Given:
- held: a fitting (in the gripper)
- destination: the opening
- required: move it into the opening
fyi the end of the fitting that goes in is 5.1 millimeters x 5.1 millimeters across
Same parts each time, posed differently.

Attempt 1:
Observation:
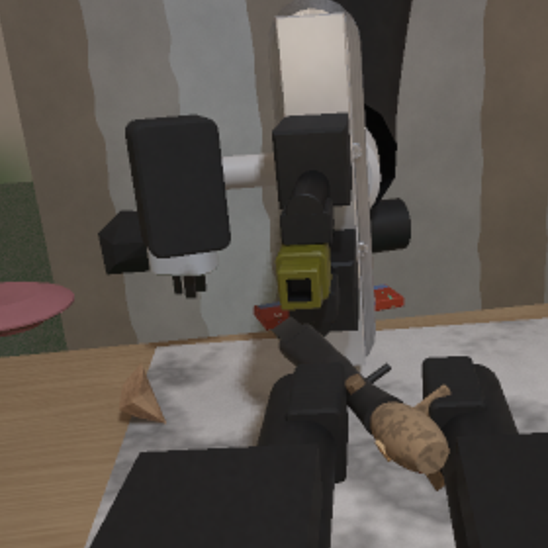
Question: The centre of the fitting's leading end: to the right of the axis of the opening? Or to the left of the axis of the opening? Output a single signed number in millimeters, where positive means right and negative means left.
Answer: -0.4
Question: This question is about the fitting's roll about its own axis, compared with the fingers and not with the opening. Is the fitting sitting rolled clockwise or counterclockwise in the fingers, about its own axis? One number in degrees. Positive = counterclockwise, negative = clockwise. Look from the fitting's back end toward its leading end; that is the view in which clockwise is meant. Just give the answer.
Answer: 28
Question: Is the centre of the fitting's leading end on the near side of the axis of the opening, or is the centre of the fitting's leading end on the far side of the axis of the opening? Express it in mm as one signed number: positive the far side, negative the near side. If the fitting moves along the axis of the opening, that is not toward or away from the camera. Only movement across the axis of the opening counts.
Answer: 4.8
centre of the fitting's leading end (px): (287, 331)
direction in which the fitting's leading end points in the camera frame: [-0.35, -0.26, 0.90]

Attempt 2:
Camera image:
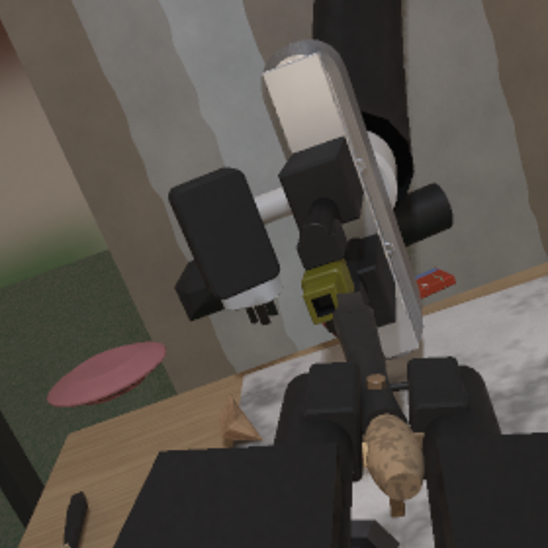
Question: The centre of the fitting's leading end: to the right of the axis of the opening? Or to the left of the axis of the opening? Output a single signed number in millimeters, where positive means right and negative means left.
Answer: 5.9
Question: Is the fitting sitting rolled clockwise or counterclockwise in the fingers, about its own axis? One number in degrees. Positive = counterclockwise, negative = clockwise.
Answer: 0
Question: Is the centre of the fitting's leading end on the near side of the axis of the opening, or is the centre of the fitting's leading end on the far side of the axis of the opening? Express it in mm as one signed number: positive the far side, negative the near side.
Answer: -17.6
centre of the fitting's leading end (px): (349, 303)
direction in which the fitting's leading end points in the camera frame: [-0.11, -0.40, 0.91]

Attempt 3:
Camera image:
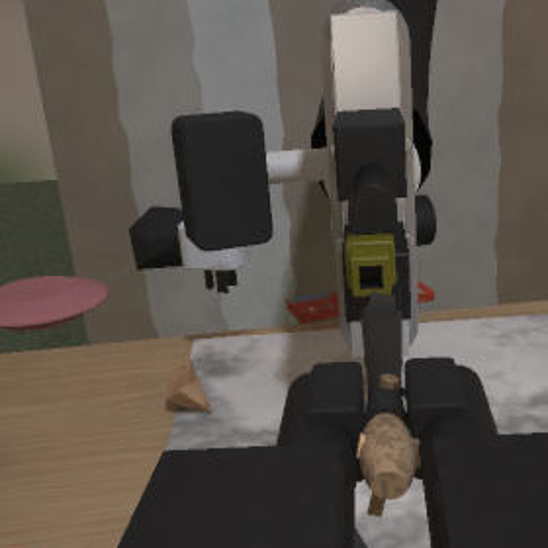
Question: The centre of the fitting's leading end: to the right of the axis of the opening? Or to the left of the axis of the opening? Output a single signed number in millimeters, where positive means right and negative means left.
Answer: 2.0
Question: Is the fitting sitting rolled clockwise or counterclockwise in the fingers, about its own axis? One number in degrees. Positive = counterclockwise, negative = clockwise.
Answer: -15
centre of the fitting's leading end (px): (380, 304)
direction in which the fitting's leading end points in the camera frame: [0.01, -0.40, 0.92]
